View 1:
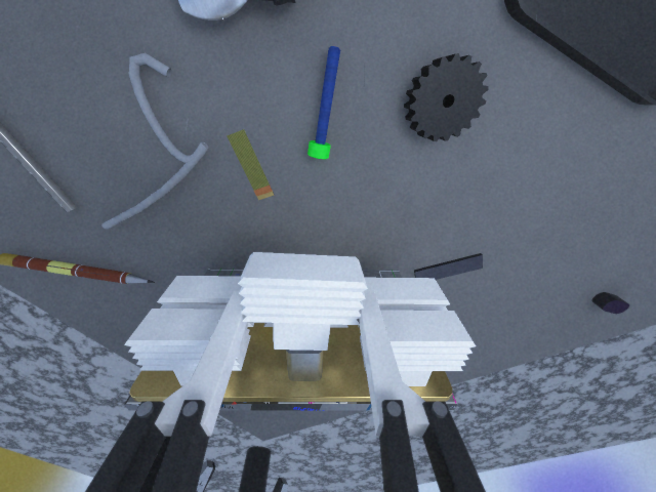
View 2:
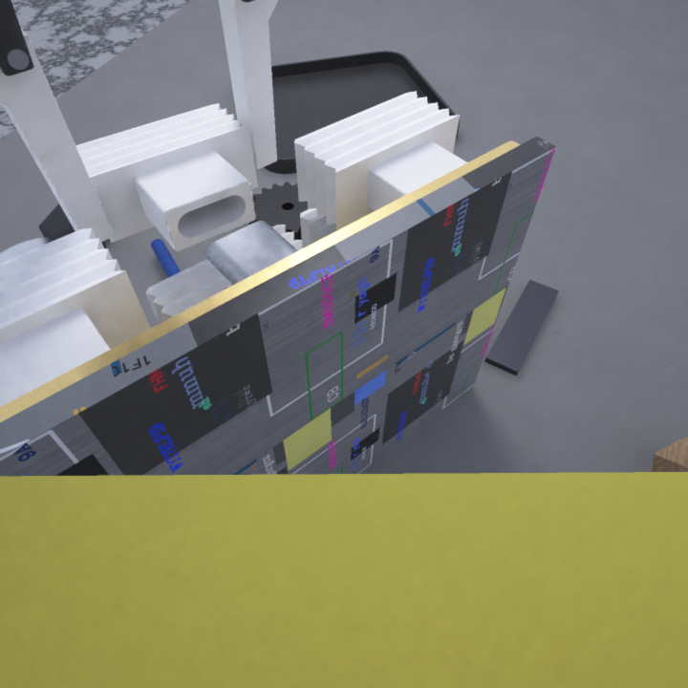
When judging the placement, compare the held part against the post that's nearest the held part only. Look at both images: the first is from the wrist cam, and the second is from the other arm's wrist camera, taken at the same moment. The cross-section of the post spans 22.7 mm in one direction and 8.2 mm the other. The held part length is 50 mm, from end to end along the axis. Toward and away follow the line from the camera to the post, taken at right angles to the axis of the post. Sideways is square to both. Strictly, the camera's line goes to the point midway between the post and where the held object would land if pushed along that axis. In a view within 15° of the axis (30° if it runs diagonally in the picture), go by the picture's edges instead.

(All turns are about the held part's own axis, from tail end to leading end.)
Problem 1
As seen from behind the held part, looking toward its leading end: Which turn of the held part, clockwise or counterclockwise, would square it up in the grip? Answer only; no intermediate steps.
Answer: clockwise
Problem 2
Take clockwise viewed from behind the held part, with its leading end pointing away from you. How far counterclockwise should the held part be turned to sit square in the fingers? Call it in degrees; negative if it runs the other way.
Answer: -2
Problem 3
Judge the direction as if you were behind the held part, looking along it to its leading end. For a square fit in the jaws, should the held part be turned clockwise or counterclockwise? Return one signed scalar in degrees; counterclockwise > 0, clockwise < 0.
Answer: -2
